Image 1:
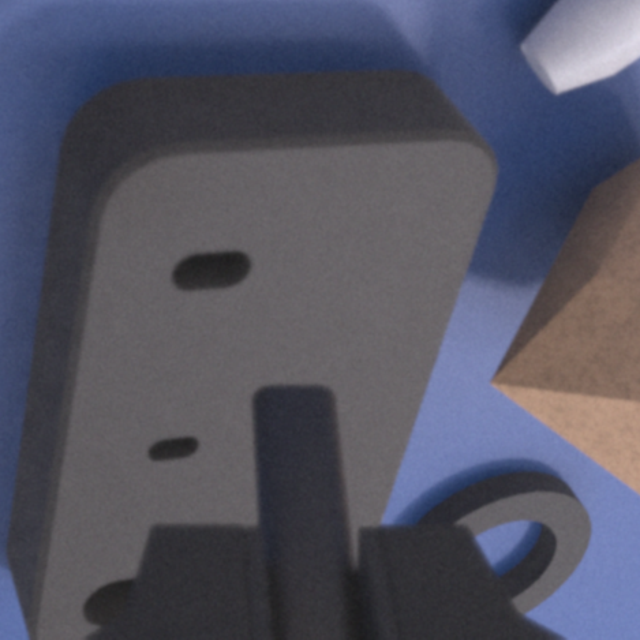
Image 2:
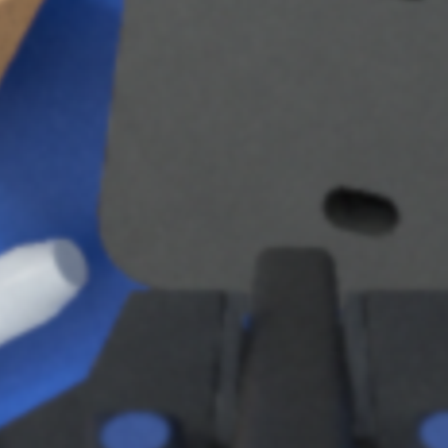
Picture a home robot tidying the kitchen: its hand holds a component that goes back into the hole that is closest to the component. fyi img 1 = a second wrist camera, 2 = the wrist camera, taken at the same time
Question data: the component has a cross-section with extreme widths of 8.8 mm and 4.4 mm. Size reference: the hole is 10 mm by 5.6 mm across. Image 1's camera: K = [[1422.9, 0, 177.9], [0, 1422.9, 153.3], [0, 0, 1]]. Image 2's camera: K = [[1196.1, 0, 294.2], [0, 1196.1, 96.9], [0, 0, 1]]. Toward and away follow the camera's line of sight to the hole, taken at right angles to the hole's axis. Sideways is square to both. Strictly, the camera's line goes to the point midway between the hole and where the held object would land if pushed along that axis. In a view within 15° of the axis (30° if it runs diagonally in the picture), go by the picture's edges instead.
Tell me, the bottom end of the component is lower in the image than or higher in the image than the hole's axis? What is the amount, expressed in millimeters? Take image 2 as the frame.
Lower, 1 mm
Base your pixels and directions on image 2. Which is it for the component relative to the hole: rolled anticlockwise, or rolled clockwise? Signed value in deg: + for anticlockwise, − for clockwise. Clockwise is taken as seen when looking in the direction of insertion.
+9
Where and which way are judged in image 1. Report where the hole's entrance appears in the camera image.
(211, 271)
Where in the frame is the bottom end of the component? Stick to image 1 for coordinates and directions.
(293, 398)
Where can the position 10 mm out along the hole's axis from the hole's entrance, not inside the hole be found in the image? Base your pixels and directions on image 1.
(241, 326)
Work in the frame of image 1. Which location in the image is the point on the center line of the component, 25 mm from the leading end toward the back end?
(310, 600)
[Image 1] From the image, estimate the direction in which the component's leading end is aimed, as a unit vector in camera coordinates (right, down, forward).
[0.00, -0.59, 0.80]
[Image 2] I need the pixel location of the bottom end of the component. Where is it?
(294, 266)
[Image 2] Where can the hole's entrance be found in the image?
(360, 212)
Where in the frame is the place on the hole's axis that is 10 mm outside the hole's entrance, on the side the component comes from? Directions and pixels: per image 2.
(338, 232)
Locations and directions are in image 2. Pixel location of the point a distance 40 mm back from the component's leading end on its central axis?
(294, 420)
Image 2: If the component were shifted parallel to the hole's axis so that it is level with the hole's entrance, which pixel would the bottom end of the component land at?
(351, 216)
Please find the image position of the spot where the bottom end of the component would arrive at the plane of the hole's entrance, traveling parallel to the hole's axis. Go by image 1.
(221, 264)
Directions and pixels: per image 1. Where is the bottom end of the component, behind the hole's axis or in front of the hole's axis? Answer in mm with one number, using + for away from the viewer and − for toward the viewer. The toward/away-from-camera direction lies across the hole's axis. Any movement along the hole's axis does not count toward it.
0
